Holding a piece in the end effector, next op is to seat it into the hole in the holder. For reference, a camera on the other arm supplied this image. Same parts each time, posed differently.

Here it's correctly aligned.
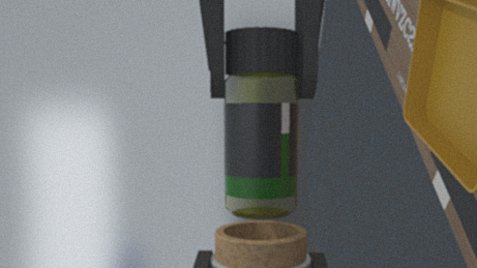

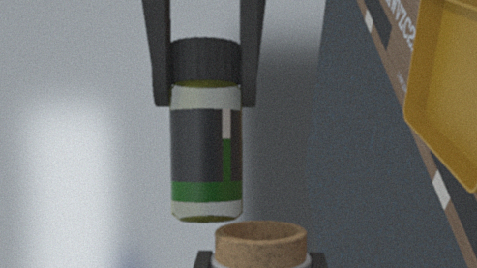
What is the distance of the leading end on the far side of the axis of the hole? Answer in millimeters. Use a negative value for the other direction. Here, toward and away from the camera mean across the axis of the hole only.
3

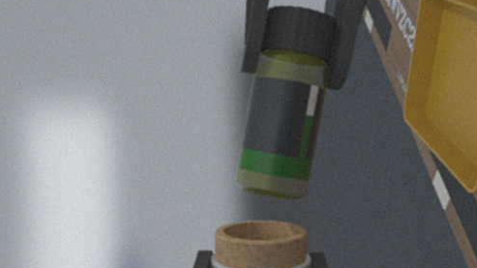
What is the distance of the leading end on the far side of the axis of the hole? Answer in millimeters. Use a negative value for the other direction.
0

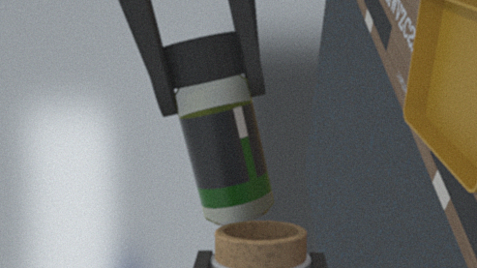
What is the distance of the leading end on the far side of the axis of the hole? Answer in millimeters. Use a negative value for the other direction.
2

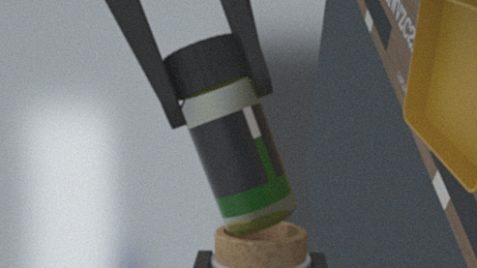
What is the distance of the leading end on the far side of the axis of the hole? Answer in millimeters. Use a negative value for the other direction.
-6

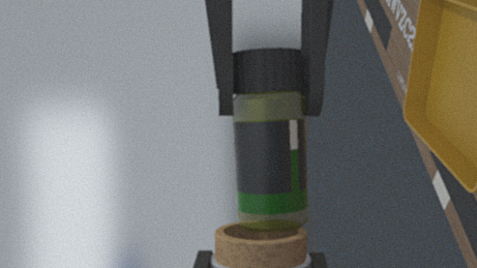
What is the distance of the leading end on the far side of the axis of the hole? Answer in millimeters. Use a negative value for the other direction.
3

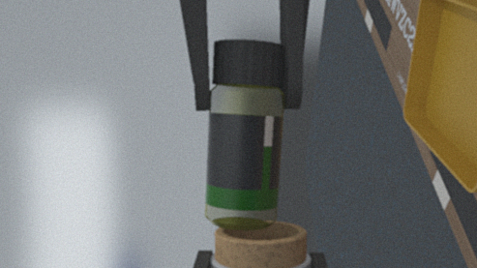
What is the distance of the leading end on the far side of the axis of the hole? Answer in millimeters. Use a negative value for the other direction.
0

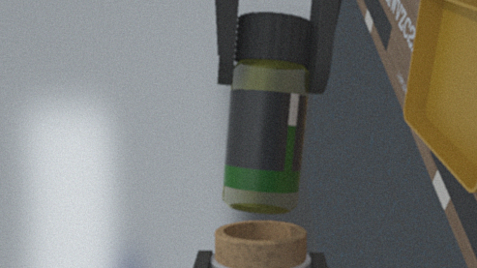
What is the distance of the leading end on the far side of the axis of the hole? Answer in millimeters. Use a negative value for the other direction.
-7
